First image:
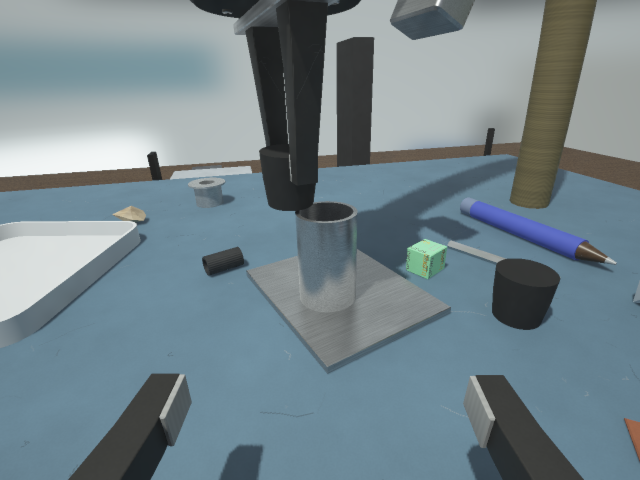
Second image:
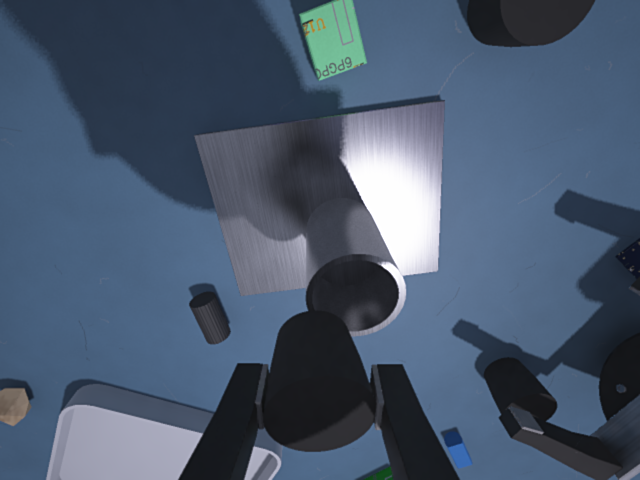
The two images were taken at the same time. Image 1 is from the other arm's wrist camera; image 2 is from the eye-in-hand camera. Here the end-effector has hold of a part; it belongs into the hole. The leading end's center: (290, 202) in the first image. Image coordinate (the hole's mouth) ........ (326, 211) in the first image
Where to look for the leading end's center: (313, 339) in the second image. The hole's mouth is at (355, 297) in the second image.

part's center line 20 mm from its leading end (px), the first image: (289, 169)
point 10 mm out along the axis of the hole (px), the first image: (326, 194)
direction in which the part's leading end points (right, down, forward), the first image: [-0.01, 0.89, 0.46]
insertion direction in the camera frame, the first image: [0.02, 0.91, 0.42]
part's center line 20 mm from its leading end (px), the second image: (317, 384)
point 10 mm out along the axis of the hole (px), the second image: (359, 315)
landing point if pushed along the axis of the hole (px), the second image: (313, 333)
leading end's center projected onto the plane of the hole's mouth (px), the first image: (291, 207)
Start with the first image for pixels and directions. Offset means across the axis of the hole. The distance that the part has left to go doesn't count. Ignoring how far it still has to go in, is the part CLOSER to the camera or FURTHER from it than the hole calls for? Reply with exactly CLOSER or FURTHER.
FURTHER
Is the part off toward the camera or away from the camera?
away from the camera
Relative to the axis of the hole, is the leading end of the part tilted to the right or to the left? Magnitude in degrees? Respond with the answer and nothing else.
1° left
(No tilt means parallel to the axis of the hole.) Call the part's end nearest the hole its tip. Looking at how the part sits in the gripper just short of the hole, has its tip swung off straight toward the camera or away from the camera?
Its tip has swung 3° away from the camera.
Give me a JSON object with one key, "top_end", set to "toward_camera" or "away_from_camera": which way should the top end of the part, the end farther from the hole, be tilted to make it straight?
{"top_end": "away_from_camera"}
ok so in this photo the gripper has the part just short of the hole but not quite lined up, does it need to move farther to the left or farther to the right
farther to the right
